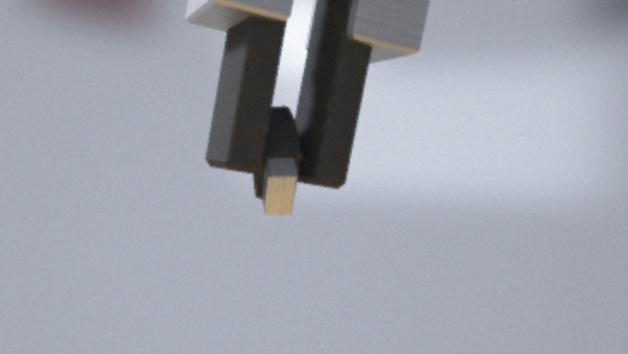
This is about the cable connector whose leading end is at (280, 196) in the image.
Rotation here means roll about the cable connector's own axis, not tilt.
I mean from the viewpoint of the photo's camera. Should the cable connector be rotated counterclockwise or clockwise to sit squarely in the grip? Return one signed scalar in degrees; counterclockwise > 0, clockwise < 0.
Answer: -18
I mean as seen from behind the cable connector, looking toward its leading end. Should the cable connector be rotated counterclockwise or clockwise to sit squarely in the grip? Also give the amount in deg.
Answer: counterclockwise, 18°
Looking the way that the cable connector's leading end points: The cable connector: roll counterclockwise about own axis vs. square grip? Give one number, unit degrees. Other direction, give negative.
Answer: -18
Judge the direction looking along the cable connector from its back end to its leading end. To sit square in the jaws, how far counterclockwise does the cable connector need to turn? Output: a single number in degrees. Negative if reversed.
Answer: 18
